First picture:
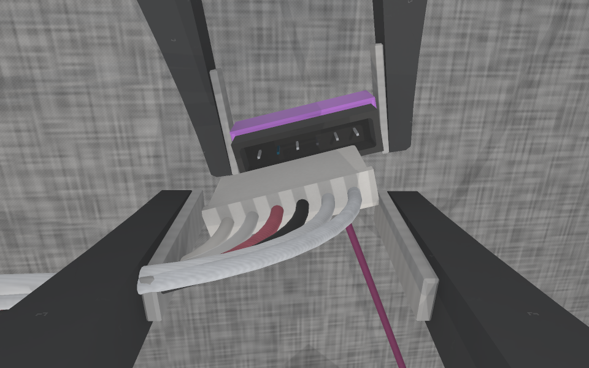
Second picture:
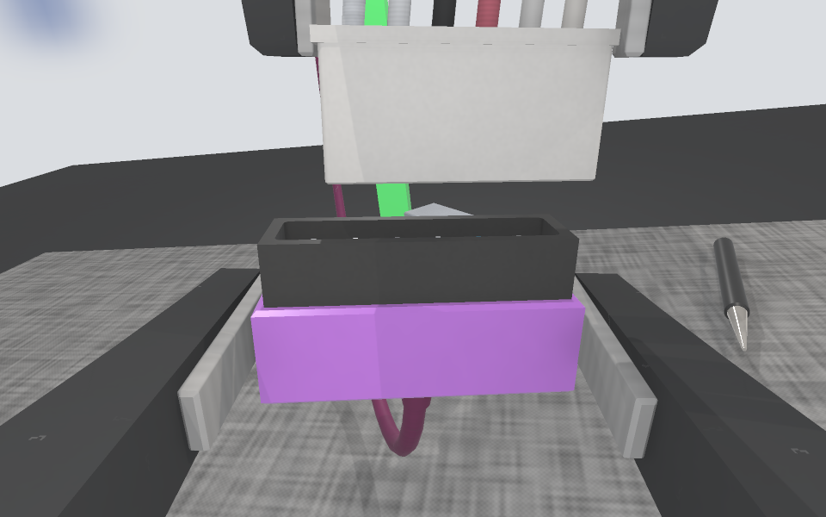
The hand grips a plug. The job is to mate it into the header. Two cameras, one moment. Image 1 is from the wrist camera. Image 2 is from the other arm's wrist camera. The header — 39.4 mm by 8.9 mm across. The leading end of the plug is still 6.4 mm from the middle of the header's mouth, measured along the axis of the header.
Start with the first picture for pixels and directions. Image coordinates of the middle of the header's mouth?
(307, 147)

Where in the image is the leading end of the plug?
(290, 175)

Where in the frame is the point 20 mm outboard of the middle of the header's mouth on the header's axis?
(311, 173)

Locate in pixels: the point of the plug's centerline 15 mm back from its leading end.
(289, 198)

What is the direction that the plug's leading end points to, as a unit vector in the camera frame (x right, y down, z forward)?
[-0.01, -0.40, 0.92]

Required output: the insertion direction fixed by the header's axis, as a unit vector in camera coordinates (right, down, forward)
[-0.01, -0.40, 0.92]

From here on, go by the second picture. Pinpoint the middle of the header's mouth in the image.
(417, 227)

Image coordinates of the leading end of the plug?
(458, 177)

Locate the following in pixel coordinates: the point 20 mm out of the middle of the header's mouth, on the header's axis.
(419, 80)

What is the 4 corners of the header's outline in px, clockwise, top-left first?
(284, 221), (541, 217), (561, 234), (273, 240)

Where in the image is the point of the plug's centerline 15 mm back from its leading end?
(462, 69)

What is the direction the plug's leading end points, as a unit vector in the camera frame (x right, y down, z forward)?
[-0.01, 0.94, 0.35]

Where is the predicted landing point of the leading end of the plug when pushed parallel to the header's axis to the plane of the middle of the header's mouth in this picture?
(457, 218)

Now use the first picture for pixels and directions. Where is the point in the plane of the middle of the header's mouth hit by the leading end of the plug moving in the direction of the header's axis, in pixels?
(290, 167)

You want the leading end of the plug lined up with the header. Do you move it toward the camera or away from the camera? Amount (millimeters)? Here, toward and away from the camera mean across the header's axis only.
5.7 mm toward

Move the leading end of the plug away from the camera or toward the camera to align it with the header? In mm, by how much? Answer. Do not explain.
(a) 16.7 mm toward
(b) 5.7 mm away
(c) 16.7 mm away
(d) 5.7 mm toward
d

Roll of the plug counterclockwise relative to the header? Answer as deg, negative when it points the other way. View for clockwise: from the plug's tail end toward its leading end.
1

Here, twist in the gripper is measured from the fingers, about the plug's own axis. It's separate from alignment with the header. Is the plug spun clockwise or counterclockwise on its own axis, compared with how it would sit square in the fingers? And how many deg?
15° counterclockwise
